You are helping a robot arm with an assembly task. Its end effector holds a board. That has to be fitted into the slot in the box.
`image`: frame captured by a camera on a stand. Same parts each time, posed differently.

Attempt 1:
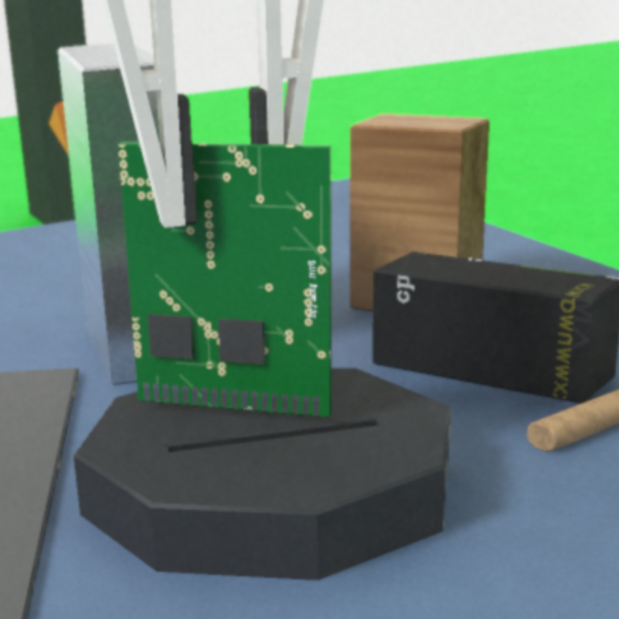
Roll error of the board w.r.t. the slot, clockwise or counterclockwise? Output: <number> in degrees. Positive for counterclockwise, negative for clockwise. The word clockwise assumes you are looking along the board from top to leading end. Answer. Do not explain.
-30
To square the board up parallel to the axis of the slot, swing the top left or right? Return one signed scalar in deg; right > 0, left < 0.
0
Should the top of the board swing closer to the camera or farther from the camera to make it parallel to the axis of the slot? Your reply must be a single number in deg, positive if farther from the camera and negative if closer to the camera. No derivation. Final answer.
1
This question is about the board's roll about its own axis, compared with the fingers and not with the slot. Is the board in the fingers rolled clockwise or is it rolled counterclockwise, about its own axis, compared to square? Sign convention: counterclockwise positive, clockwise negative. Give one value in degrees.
-30
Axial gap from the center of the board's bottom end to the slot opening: 1.9 mm

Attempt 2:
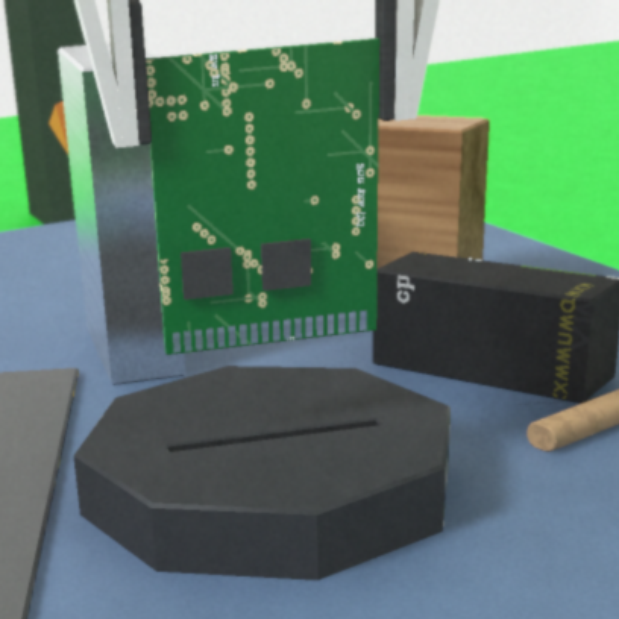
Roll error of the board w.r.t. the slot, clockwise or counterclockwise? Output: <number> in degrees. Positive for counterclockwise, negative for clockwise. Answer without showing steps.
0
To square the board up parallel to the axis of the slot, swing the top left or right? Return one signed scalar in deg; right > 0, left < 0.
0
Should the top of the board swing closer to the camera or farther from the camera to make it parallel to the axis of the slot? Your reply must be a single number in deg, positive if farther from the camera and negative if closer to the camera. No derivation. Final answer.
0
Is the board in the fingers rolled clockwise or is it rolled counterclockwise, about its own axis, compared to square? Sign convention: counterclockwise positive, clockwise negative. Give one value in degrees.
0
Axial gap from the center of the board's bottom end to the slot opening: 18.0 mm

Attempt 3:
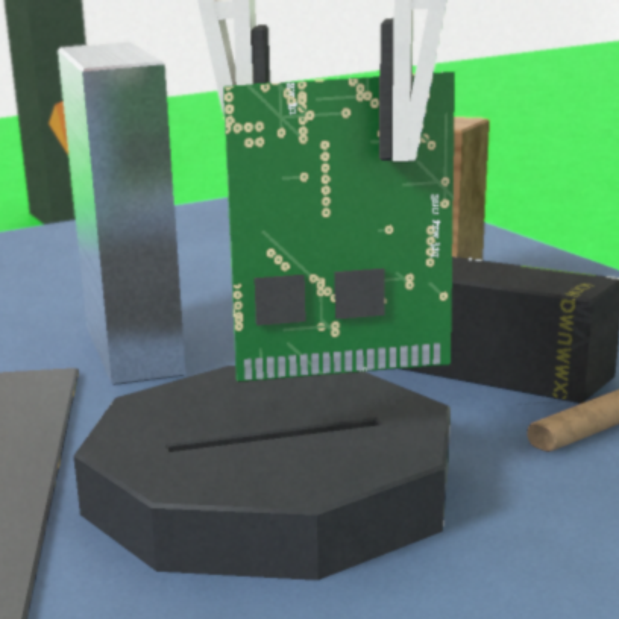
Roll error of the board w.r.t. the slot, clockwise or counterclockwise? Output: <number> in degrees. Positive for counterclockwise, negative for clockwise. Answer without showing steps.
-4
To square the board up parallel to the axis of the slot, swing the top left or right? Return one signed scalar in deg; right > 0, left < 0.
0
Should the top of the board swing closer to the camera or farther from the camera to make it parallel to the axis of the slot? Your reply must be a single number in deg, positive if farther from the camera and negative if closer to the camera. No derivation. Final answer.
-7
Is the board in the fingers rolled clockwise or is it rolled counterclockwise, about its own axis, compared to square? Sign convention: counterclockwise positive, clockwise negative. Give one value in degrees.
19
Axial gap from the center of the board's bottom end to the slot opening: 12.7 mm

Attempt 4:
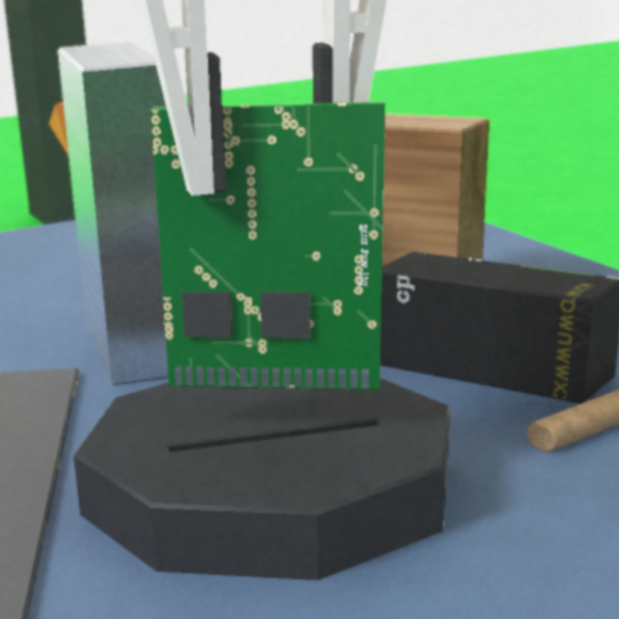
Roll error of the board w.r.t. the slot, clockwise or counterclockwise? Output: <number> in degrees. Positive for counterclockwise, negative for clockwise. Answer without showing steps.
-21
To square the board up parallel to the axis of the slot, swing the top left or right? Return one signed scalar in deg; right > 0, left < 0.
0
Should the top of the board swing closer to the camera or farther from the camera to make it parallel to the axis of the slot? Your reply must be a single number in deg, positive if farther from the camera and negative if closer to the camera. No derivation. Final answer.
0
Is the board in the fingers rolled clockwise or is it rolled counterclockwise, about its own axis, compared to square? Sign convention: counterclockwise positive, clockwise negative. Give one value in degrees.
-21
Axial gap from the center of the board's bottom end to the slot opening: 9.3 mm

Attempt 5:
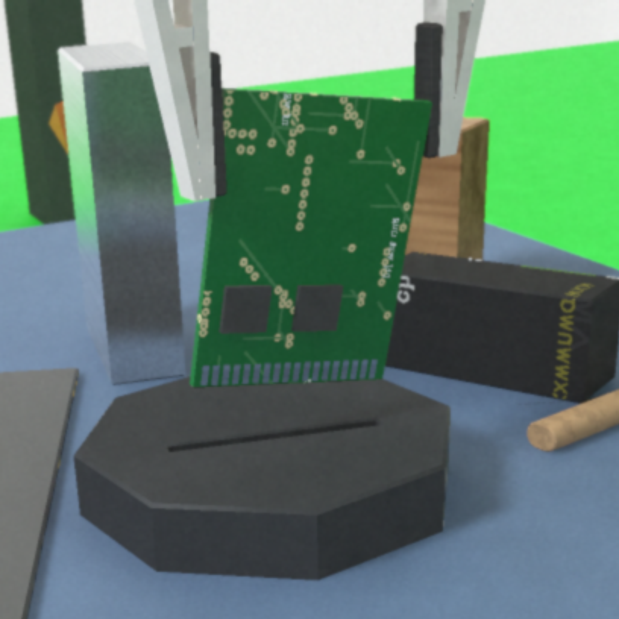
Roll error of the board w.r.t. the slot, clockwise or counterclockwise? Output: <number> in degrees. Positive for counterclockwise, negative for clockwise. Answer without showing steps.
13
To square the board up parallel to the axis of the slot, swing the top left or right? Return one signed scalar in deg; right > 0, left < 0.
-9
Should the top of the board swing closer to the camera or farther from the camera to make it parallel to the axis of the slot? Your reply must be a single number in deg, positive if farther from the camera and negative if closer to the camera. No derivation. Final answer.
-2
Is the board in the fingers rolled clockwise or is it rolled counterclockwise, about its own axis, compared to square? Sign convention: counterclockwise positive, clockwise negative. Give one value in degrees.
-4
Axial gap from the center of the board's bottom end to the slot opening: 11.1 mm

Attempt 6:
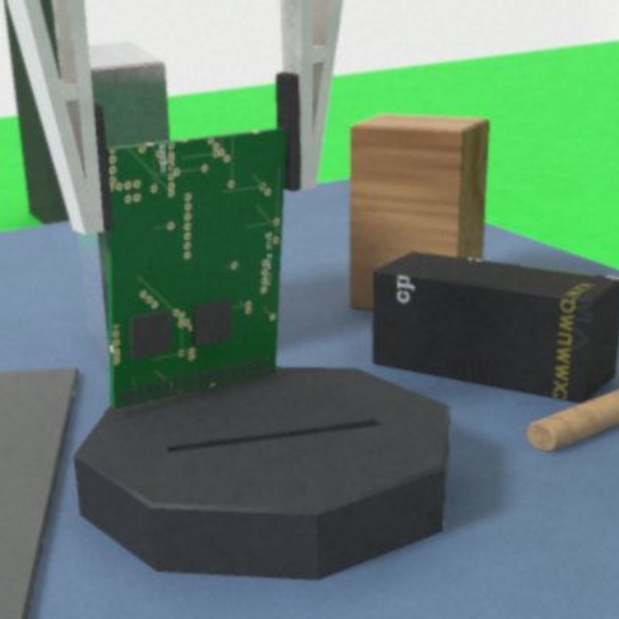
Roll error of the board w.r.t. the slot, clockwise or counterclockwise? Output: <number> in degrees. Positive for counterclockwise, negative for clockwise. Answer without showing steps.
22
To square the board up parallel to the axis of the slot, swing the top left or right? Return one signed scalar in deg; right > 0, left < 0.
-4
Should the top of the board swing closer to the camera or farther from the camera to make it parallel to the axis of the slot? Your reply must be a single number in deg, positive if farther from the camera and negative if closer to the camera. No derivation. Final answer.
1
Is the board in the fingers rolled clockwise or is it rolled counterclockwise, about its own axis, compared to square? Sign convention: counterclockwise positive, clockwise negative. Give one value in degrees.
1
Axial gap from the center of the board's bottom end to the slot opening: 1.1 mm

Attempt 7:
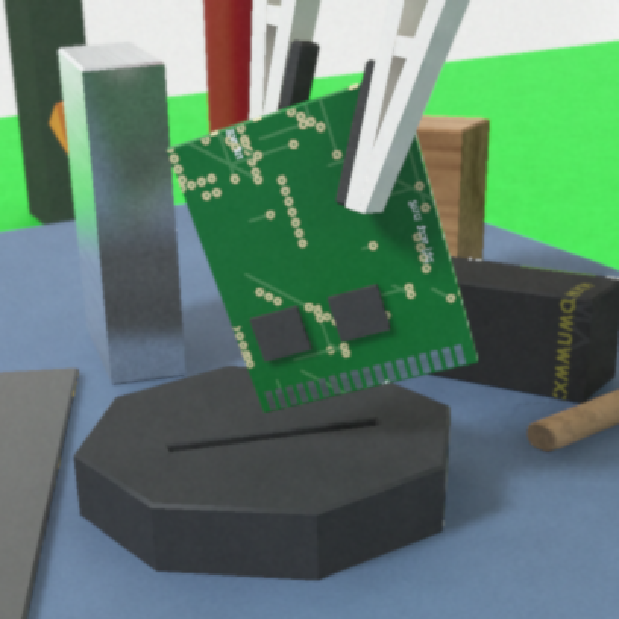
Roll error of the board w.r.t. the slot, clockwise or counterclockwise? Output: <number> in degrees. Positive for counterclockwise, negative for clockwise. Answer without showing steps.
-24
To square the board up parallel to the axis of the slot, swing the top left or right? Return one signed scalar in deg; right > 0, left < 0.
17
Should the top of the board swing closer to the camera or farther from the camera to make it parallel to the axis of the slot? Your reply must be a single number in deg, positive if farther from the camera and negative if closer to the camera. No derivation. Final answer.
2
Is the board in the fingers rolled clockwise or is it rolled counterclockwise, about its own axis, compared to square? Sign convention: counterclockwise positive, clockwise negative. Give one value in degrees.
33
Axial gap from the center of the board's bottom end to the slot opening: 12.0 mm

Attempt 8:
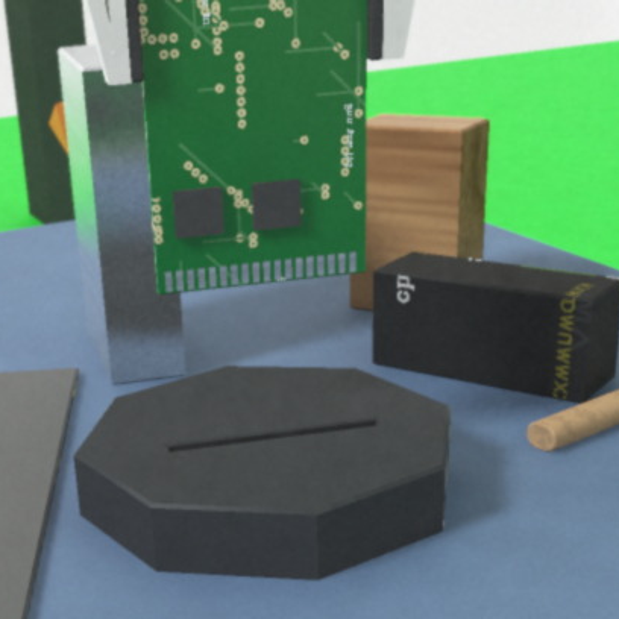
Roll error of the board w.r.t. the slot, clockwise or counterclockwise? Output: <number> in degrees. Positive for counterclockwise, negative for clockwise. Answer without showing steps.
0
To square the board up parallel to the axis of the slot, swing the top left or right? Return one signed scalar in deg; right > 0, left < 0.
0
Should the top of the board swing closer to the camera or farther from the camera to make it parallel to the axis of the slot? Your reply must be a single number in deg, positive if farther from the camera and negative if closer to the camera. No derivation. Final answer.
-1
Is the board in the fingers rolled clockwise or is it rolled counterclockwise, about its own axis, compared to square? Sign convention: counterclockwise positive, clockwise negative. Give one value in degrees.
0
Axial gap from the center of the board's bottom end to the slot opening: 26.4 mm
